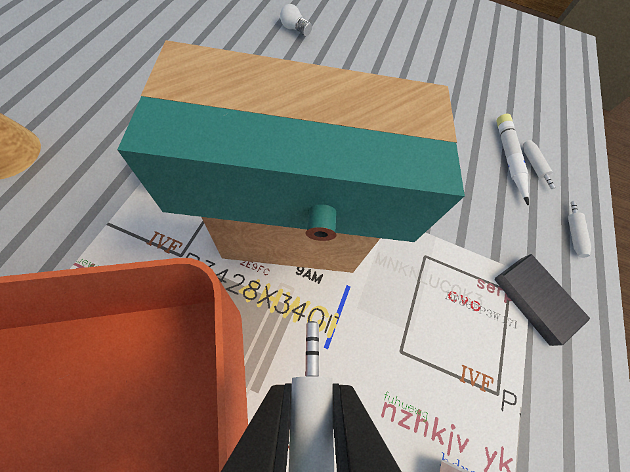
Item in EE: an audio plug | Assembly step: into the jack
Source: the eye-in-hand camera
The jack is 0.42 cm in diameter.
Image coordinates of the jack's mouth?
[320, 234]

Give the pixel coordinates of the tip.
[312, 322]

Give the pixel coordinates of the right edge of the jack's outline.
[328, 234]

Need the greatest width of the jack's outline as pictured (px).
14

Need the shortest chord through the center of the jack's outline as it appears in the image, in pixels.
6

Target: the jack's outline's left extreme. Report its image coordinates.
[313, 233]

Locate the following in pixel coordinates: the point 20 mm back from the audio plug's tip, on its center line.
[311, 405]

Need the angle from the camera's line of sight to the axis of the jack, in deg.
65

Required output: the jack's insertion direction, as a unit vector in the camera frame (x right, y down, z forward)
[0.08, -0.91, 0.42]

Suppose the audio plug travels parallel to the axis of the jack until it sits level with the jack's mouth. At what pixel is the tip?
[318, 239]

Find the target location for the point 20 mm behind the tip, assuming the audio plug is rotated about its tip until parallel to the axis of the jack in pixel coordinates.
[306, 405]

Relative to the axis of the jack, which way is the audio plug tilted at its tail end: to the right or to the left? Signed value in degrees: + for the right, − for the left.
4

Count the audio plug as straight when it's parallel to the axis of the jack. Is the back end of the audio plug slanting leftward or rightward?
It slants rightward.

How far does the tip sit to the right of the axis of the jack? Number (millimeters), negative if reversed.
-0.5

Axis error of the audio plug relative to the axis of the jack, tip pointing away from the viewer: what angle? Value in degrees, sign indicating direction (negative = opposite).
6

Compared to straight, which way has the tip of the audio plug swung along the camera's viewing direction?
Away from the camera

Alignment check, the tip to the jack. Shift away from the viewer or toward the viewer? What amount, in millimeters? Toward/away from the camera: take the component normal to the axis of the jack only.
4.2 mm toward

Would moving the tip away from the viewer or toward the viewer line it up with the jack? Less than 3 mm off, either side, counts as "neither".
Toward
